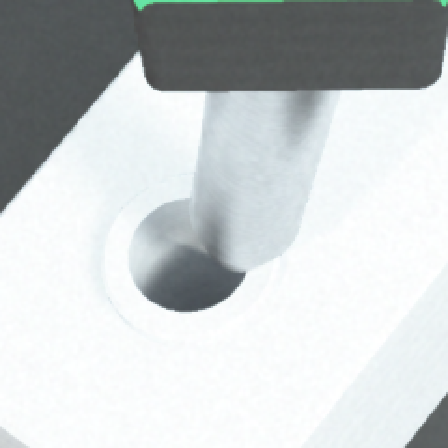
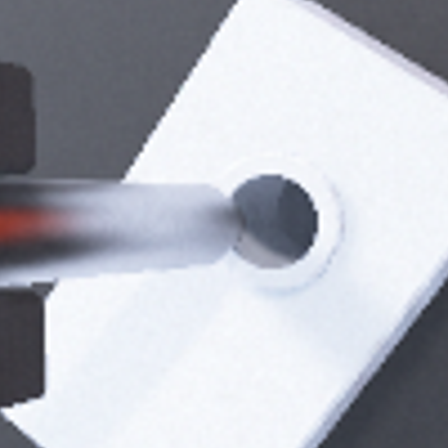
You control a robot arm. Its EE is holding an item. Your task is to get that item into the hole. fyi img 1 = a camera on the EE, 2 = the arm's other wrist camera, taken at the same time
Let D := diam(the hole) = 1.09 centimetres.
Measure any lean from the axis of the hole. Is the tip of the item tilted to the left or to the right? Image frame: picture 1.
The tip is tilted to the left.

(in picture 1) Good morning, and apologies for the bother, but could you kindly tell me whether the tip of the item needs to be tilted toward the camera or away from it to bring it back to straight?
Toward

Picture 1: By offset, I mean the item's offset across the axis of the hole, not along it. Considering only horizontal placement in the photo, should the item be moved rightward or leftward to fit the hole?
It should be moved leftward.

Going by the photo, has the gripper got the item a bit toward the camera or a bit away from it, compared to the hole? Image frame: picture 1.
A bit toward the camera, 1 mm.

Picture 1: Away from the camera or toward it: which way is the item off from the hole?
toward

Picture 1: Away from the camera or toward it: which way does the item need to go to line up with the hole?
away
